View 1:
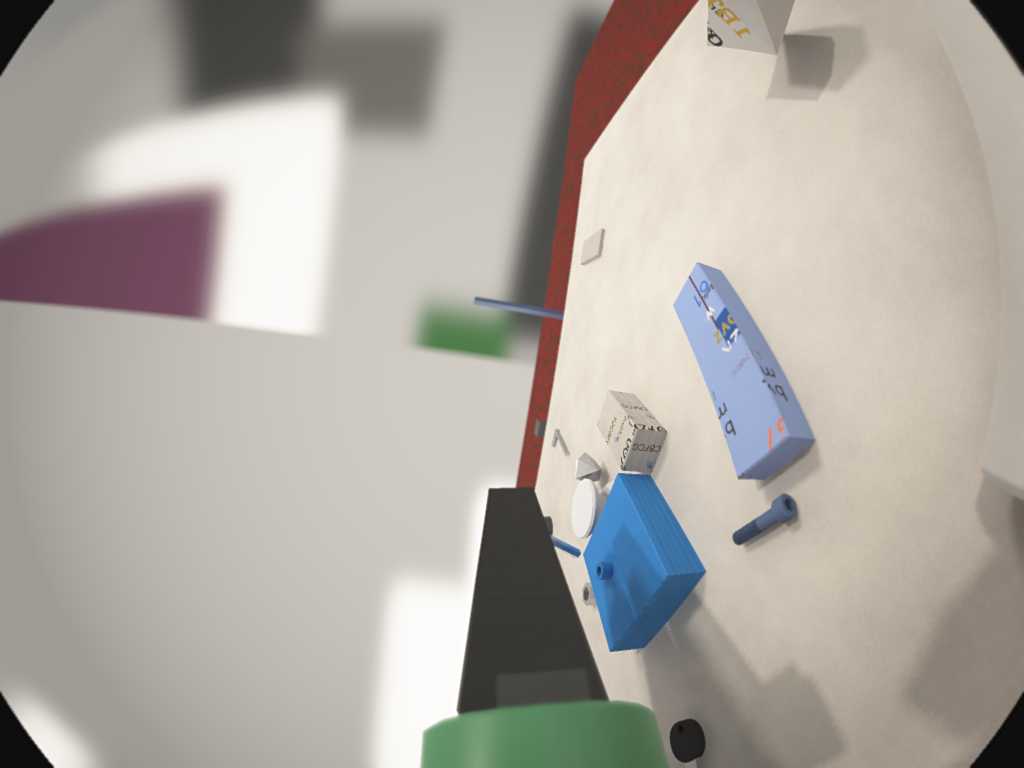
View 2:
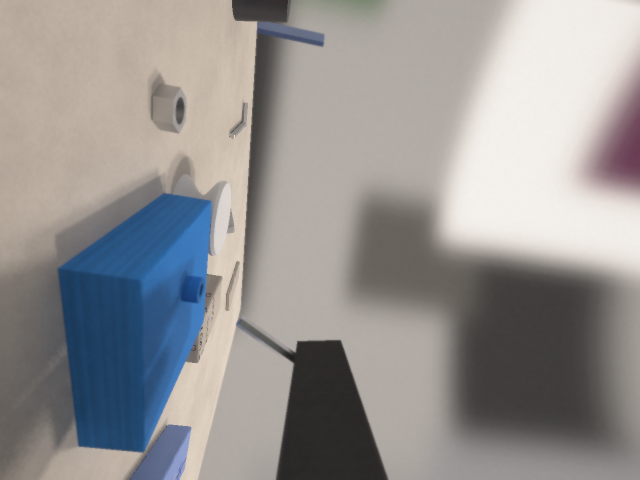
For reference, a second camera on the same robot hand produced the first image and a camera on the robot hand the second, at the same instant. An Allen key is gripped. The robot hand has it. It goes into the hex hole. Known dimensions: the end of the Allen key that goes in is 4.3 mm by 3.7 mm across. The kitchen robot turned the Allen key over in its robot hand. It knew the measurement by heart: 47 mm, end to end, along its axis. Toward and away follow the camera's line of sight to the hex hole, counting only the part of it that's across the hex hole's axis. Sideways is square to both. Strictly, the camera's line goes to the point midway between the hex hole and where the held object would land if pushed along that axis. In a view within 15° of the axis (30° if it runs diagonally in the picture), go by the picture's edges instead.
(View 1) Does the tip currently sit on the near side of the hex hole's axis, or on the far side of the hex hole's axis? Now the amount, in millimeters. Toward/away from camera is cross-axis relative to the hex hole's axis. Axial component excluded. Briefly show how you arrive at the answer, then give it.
View 1: tip at [577, 554], hex hole at [599, 570]
View 2: tip at [239, 320], hex hole at [201, 290]
Let g be the gap along the axis, d the offset away from view 1's camera, and s the offset downward in view 1
s ≈ -7.6 mm
In view 1 it looks 9.3 mm out along the axis: 0.92 g + 0.4 d + 0.01 s = 9.3
In view 2 it looks 8.3 mm across the axis (down is positive): -0.99 d - 0.12 s = 8.3
Solving: g = 13.4 mm, d = -7.5 mm
Final answer: Near side, 7.5 mm

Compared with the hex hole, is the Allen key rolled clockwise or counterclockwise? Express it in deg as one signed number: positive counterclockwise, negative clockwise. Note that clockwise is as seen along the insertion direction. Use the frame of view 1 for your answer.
0

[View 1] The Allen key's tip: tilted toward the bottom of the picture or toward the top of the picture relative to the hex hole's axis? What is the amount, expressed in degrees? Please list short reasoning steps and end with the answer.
Tip at [577, 554]
10 mm back along its center line: [562, 546]
If it were straight, that would be at [555, 553]
The difference has a component of 6.8 px toward the top of the picture
At about 2.33 px/mm, that's 6.8 / 2.33 = 2.9 mm
Its tail end leans asin(2.9 / 10) = 17° that way, so its tip points toward the bottom of the picture
Final answer: Down, 17°

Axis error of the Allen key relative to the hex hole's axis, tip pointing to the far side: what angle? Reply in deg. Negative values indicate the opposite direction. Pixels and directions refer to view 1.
27
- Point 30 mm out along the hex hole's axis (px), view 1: [534, 570]
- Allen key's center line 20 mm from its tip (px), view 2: [283, 351]
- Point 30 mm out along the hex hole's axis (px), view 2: [290, 302]
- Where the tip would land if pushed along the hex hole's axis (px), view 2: [200, 315]
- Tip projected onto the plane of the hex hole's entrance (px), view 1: [606, 554]
